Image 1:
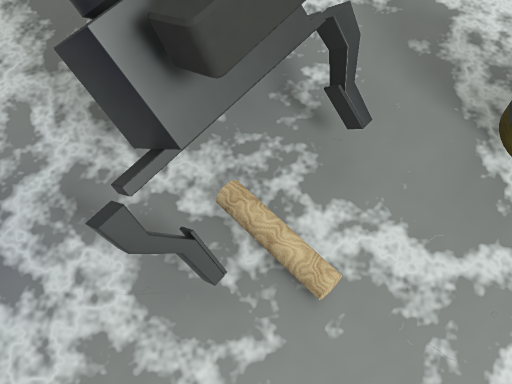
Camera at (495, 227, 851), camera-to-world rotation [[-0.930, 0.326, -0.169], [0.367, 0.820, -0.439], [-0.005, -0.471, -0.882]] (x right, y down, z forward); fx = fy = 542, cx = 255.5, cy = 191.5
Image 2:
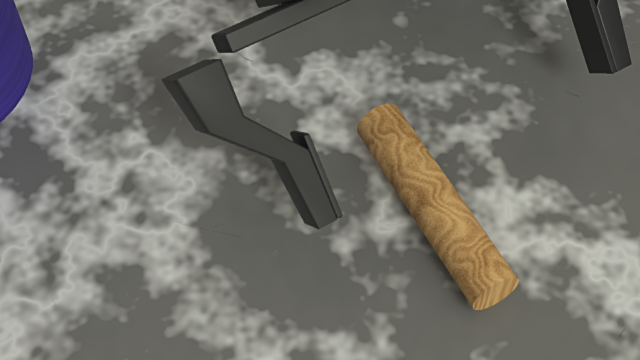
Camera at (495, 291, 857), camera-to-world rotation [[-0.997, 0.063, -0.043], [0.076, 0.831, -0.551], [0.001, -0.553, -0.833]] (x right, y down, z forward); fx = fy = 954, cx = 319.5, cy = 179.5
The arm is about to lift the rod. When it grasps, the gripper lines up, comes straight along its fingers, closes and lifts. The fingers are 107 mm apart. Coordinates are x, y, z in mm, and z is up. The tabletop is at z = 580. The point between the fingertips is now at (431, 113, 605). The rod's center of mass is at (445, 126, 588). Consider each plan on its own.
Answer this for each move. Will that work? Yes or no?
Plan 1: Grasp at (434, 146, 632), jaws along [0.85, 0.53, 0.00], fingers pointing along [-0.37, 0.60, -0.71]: No
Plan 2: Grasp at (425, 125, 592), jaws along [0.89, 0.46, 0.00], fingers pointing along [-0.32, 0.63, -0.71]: Yes
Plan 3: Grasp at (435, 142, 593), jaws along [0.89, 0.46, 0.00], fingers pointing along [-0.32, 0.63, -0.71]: Yes
